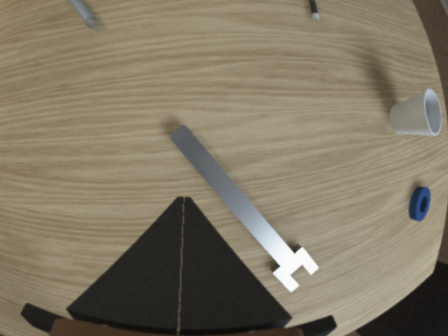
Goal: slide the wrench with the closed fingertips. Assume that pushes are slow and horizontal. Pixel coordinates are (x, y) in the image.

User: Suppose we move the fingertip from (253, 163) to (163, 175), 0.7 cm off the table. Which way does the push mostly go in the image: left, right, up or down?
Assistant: left

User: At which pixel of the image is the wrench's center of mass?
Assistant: (256, 224)

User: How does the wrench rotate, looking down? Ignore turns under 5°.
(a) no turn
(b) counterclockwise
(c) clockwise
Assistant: b
